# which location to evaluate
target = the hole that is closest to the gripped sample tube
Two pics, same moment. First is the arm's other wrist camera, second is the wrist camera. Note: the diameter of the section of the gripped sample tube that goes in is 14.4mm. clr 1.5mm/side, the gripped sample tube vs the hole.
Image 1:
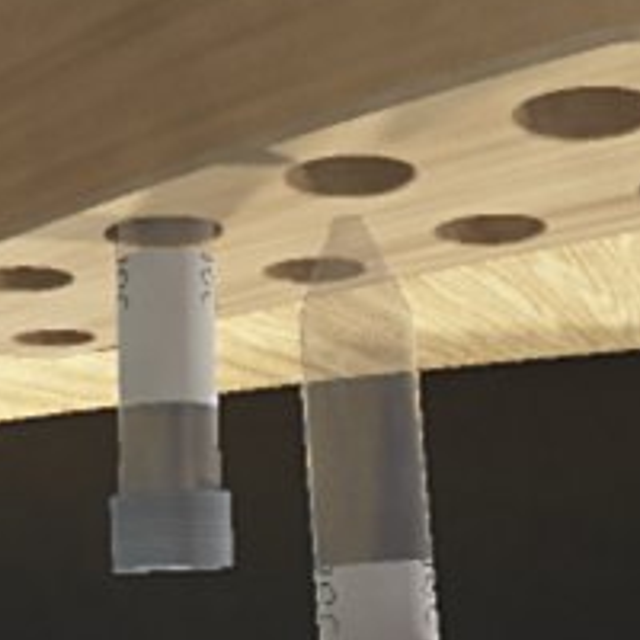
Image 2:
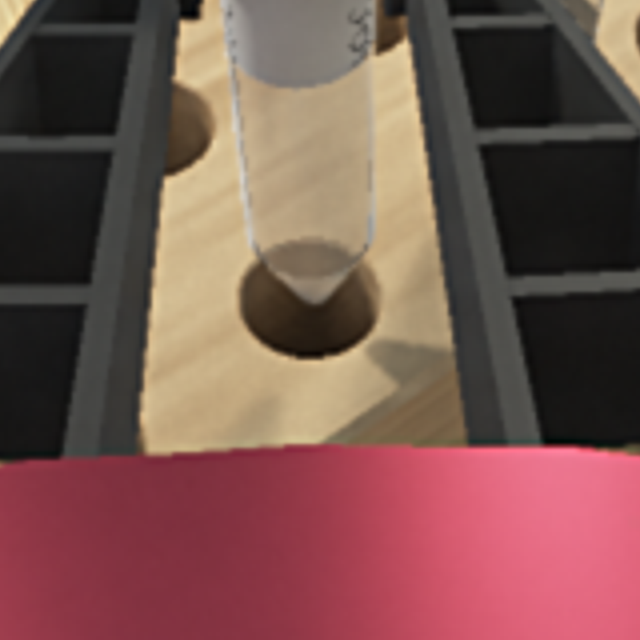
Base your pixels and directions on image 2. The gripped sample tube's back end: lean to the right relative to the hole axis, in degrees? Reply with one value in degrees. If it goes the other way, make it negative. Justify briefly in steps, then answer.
Tip at [314, 290]
30 mm back along its center line: [304, 127]
If it were straight, that would be at [313, 127]
The difference has a component of 9.1 px to the left
At about 9.7 px/mm, that's 9.1 / 9.7 = 0.9 mm
Its back end leans asin(0.9 / 30) = 2° that way, so its tip points to the right
Final answer: -2
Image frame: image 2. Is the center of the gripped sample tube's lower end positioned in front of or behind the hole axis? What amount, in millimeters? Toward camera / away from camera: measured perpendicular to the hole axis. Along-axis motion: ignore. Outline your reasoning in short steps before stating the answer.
Image 2: tip at [314, 290], hole at [310, 298]
Image 1: tip at [347, 217], hole at [349, 178]
Let g be the gap along the axis, d the offset away from image 2's camera, and s the offset to the right in image 2
s ≈ 0.5 mm
In image 2 it looks 0.9 mm out along the axis: 0.56 g + 0.83 d = 0.9
In image 1 it looks 5.1 mm out along the axis: 0.95 g + 0.32 d = 5.1
Solving: g = 6.5 mm, d = -3.3 mm
Final answer: In front, 3.3 mm
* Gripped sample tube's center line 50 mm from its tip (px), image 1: [377, 611]
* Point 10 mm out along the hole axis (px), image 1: [352, 250]
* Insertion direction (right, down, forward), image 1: [-0.04, -1.00, 0.03]
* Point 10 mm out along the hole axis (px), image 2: [310, 250]
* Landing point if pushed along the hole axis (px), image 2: [315, 320]
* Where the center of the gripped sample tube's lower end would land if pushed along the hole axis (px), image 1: [345, 170]
